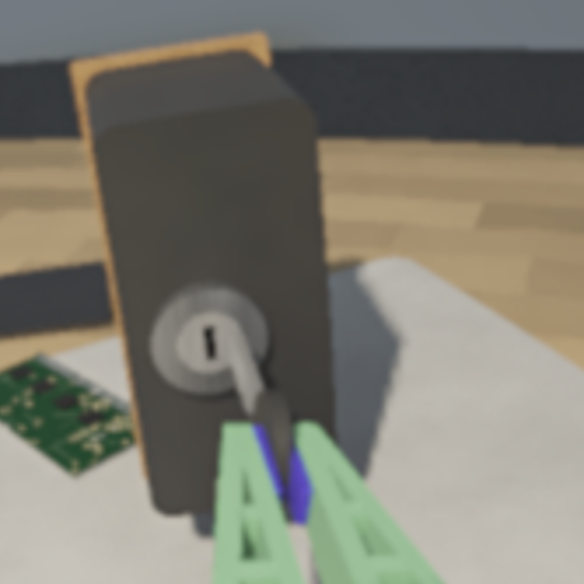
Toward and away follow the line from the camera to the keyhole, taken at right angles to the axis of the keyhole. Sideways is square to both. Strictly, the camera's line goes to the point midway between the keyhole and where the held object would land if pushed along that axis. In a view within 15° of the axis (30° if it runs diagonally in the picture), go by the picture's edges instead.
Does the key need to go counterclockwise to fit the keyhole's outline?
Yes
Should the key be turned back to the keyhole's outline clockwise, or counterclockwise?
counterclockwise
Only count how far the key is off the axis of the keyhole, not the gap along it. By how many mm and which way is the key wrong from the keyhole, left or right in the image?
4.4 mm right
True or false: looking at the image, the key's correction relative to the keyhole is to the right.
False
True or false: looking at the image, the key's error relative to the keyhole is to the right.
True
